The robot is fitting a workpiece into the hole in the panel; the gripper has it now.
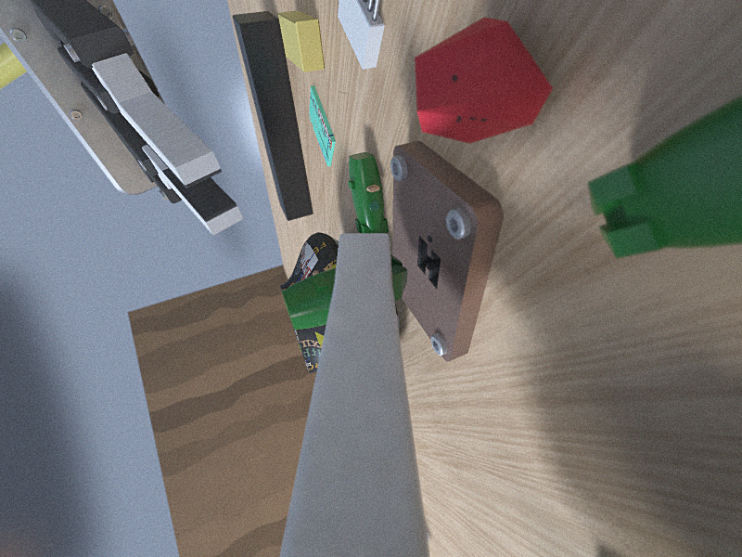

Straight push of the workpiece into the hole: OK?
Yes. It's lined up and straight, so guide it straight in.
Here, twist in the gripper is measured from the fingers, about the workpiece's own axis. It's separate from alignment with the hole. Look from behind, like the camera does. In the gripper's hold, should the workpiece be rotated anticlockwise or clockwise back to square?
It should be rotated clockwise by 6 degrees.
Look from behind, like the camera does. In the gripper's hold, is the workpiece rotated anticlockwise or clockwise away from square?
It's rotated anticlockwise by 6 degrees.
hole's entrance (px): (428, 262)
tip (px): (403, 271)
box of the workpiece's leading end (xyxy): [400, 260, 407, 281]
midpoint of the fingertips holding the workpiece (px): (365, 272)
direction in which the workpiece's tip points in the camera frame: [0.91, -0.31, 0.26]
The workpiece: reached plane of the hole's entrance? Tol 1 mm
no
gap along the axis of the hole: 8.0 mm
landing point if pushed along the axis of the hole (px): (428, 262)
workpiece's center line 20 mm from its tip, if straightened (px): (338, 293)
